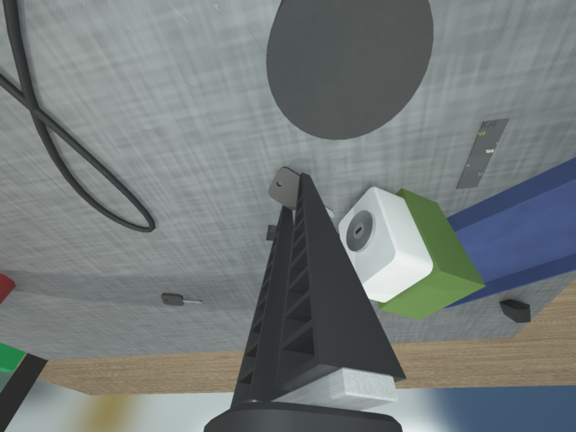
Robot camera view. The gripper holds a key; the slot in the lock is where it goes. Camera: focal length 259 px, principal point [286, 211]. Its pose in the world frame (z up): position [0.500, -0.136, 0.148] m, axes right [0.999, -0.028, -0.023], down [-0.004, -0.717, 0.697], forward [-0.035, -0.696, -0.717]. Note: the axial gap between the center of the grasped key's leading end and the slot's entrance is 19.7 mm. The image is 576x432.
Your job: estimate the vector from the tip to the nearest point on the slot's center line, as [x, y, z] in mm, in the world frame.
[0.1, 0.1, 6.3]

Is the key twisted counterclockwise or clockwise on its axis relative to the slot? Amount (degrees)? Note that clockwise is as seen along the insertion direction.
Can't tell exactly from this view: probably between 11 deg clockwise and 38 deg counterclockwise. I'd look again from closer, or from another side.

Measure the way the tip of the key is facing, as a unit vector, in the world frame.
[0.85, -0.38, 0.37]

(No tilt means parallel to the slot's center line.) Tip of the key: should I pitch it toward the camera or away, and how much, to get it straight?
Away, 18°

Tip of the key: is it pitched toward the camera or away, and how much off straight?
Toward, 18°

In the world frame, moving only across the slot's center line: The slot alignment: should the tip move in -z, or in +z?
+z

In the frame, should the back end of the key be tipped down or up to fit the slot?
down

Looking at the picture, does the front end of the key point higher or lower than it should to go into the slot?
lower

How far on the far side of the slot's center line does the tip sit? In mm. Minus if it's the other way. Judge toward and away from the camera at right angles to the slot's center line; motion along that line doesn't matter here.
4.9

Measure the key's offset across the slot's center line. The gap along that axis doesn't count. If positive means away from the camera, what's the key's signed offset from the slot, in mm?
+4.9 mm

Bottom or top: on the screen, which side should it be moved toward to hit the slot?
bottom

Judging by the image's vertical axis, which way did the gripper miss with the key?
Up

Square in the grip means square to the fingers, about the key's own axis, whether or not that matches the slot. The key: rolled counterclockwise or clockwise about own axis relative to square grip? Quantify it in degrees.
Unclear from this view: somewhere between 31 deg clockwise and 18 deg counterclockwise. A closer look or another angle would help.

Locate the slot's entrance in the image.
[358, 230]

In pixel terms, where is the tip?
[333, 216]

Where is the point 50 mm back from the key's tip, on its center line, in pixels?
[274, 179]

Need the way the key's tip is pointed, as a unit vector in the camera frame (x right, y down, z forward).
[0.85, 0.52, -0.03]

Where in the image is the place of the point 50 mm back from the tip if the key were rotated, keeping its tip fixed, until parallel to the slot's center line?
[268, 193]

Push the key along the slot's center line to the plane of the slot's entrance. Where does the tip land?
[356, 224]

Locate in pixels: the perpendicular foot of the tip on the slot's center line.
[334, 222]
